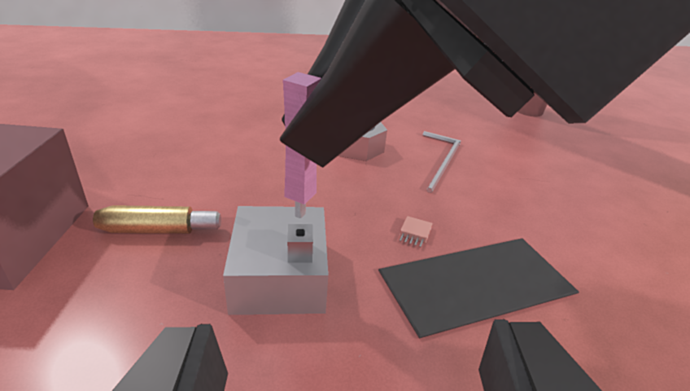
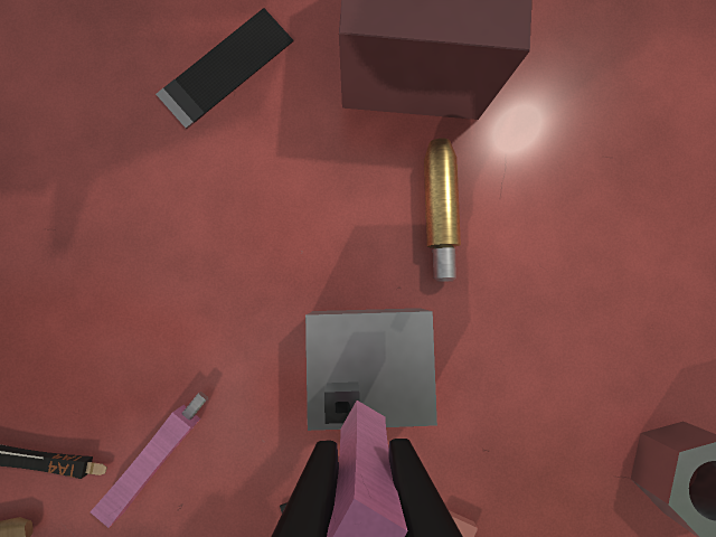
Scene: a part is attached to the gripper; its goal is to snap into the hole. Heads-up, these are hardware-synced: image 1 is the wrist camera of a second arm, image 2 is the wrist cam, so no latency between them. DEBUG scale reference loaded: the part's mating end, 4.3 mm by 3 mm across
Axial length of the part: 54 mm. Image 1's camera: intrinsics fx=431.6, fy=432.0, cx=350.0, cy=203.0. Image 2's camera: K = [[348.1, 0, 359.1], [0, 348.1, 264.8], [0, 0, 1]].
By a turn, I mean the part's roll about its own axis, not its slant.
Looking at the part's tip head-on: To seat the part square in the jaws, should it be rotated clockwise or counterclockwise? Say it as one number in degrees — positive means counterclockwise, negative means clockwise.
-32
